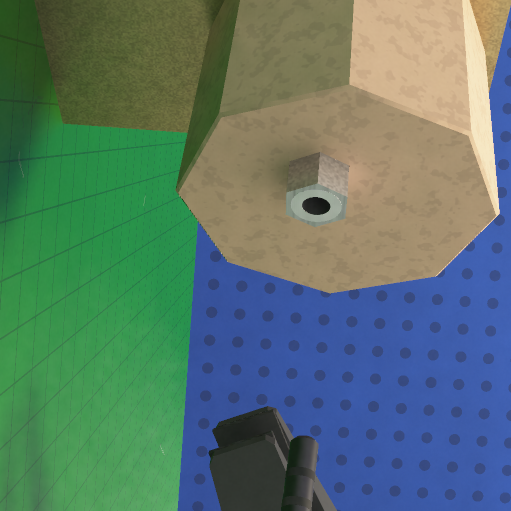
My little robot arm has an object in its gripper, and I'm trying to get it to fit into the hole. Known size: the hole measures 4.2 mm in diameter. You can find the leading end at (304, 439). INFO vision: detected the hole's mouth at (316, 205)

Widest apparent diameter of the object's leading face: 20 px
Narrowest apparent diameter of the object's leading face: 9 px
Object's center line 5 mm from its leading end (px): (299, 479)
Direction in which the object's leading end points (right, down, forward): [0.08, -0.74, 0.67]
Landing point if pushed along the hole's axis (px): (322, 208)
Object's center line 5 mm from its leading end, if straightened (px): (301, 479)

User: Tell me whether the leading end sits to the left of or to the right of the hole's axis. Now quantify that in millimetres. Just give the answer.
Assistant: 0.9 mm right
